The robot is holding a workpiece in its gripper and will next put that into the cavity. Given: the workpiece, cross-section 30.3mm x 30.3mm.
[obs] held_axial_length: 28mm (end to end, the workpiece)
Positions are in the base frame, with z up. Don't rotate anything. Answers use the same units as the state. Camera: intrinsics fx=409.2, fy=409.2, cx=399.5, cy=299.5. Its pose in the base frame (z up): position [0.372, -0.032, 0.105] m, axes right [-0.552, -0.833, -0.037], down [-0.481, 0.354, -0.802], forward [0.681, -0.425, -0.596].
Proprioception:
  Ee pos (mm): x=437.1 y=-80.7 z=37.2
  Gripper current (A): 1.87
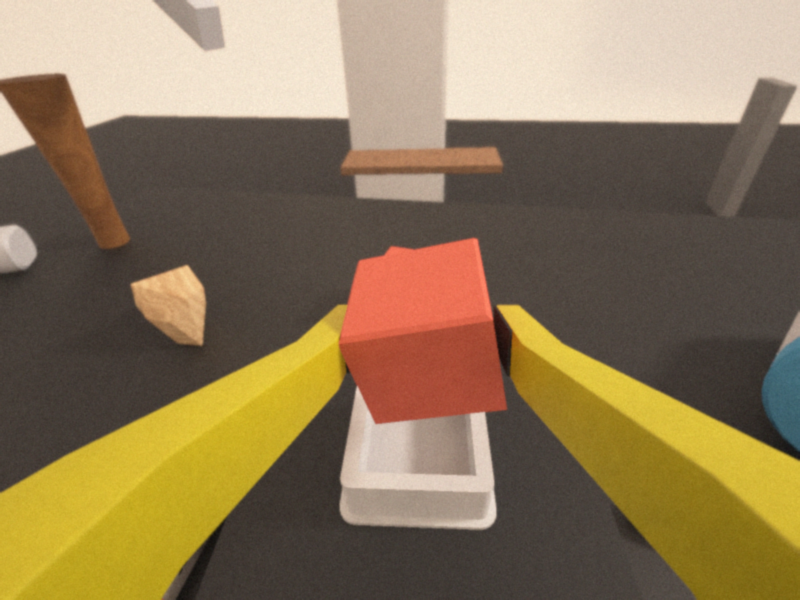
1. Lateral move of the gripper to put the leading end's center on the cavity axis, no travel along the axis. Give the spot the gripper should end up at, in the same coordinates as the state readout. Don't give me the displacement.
x=440.7 y=-76.4 z=37.2
